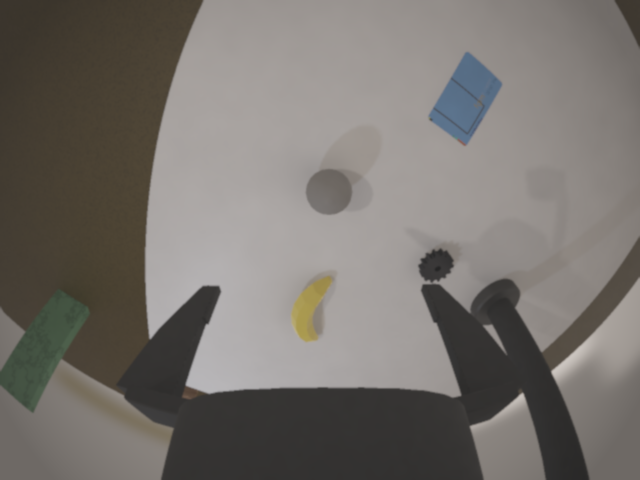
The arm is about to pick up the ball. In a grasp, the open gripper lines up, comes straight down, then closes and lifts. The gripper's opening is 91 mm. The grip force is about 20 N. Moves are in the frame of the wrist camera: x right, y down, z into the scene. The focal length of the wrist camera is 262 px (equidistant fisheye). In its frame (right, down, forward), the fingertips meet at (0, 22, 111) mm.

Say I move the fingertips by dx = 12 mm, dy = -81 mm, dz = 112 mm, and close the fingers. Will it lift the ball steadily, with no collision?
No

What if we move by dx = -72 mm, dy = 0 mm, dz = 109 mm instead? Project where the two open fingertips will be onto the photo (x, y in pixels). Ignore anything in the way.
(192, 263) and (289, 265)

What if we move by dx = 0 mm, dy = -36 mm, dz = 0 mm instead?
(219, 209) and (421, 208)

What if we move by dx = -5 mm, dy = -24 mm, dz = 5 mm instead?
(212, 235) and (408, 234)
